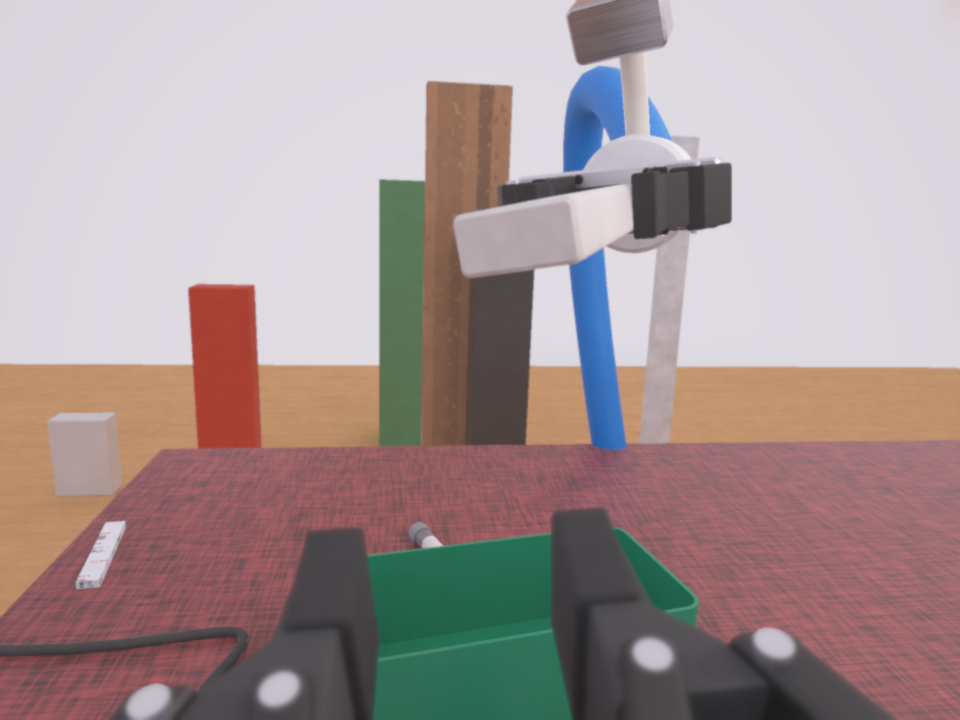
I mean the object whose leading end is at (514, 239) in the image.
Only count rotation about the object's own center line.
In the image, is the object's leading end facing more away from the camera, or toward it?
toward
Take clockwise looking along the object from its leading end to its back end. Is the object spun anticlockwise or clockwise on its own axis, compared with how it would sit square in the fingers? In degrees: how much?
anticlockwise, 5°
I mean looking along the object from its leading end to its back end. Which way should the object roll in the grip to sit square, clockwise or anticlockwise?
clockwise
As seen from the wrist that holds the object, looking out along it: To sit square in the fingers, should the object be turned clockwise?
no
